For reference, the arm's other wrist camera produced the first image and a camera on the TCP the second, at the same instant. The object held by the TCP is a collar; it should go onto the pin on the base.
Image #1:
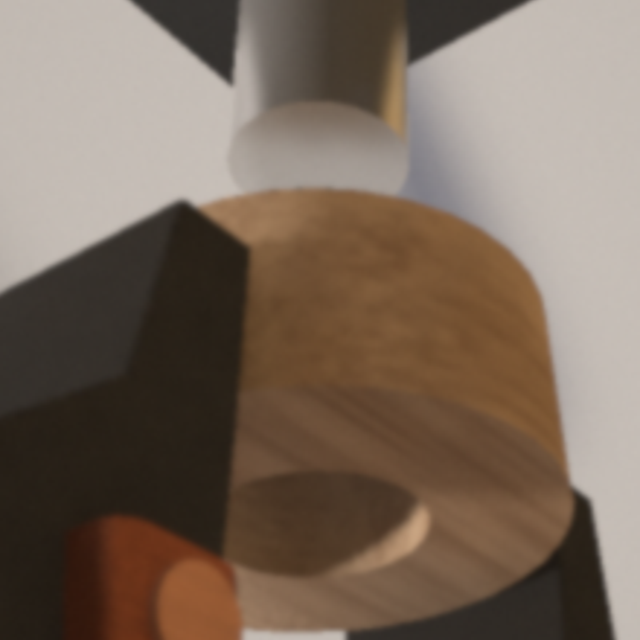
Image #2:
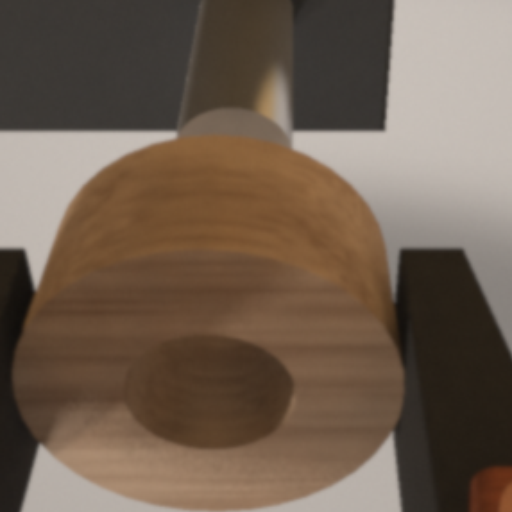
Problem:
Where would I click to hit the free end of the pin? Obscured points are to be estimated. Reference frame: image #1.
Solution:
(318, 164)
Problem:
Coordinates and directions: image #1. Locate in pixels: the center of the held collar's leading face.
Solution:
(311, 342)
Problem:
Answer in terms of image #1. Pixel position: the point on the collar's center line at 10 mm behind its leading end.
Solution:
(314, 483)
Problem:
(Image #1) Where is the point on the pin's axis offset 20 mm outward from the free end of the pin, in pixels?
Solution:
(309, 419)
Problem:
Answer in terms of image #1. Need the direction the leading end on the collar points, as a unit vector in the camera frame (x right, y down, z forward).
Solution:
[-0.05, -0.81, 0.59]
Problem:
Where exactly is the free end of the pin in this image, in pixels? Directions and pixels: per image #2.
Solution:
(233, 155)
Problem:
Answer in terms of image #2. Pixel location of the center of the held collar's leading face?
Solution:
(221, 266)
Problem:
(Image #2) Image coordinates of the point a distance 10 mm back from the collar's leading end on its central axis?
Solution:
(212, 362)
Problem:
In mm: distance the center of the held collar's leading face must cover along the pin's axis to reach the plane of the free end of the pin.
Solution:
14.5 mm
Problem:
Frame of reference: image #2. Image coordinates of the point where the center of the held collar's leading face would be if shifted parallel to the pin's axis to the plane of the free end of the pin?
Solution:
(232, 155)
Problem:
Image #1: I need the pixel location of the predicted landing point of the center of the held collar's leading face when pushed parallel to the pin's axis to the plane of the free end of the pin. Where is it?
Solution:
(317, 163)
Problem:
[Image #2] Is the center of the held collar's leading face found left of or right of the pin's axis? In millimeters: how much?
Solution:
Left, 0.1 mm
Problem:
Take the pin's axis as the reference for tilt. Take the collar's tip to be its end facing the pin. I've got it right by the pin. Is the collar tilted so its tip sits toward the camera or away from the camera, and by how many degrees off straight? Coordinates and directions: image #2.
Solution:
Tip away from the camera, 3°
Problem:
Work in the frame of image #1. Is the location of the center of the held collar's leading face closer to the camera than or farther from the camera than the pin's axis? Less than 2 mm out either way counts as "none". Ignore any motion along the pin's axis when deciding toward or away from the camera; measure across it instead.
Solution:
none
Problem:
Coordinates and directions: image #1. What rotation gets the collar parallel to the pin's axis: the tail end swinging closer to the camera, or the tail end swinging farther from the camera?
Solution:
Farther
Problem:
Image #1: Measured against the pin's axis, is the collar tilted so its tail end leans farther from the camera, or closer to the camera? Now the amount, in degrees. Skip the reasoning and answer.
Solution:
Closer, 2°
